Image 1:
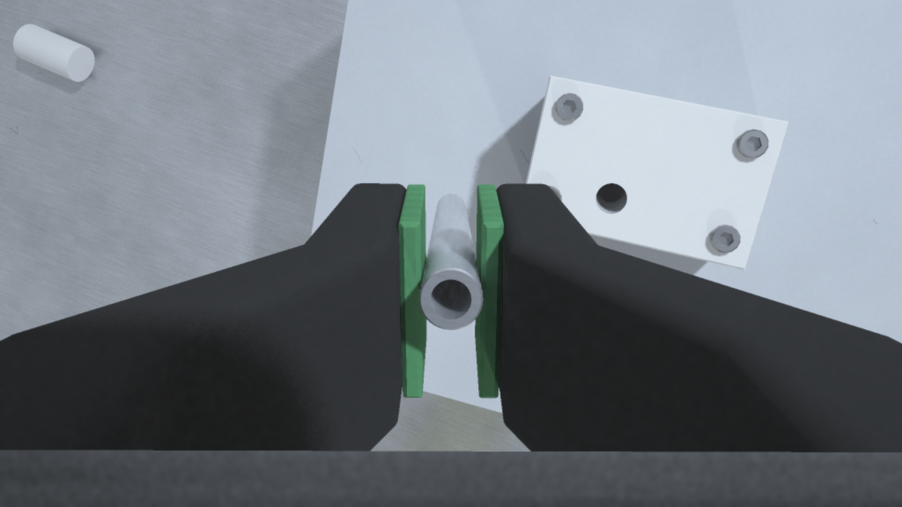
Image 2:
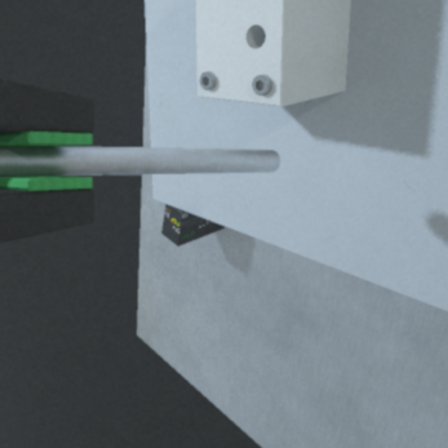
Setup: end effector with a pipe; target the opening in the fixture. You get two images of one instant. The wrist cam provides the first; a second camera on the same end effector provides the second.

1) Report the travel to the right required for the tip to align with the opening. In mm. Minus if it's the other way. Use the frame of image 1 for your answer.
+33.2

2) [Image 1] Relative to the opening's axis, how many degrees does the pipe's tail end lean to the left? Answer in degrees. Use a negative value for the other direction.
-12

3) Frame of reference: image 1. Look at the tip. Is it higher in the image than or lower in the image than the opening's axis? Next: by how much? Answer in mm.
2.3 mm lower

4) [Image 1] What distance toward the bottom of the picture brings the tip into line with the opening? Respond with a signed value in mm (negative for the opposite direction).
-2.3

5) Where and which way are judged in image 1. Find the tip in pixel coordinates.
[451, 208]

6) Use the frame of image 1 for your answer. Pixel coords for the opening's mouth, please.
[611, 198]

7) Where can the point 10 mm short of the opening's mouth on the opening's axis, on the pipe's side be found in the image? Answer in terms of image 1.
[611, 203]

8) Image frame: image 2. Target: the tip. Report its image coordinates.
[270, 161]

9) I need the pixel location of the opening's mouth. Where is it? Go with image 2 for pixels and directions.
[255, 36]

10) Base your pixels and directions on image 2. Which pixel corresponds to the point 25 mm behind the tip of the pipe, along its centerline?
[200, 161]

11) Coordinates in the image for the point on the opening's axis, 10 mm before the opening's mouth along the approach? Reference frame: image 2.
[229, 40]

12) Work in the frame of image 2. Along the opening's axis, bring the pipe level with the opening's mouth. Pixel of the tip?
[281, 157]

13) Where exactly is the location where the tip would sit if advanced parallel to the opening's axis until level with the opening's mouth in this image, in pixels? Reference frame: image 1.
[455, 205]
